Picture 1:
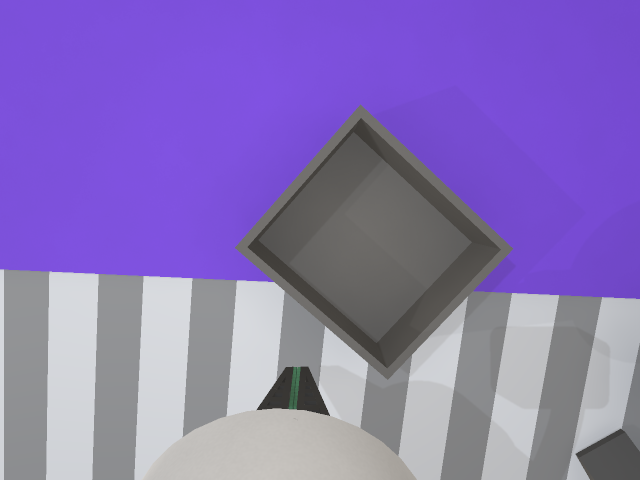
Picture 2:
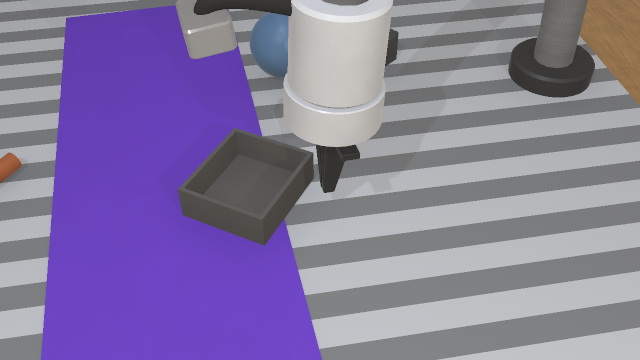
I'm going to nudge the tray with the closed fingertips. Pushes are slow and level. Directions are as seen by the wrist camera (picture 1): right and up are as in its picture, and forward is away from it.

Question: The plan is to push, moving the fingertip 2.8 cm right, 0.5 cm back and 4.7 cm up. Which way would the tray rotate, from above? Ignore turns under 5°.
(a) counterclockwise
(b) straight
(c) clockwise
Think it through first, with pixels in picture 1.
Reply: The push goes from [297, 375] to [355, 279].
In picture 1, it goes mostly up.
The center of mass is at [367, 243]. Projected to the push's height, it's at [372, 246].
The push's line passes through the center of mass.
Pushing up, through the center of mass, slides it with almost no turn.
Answer: b
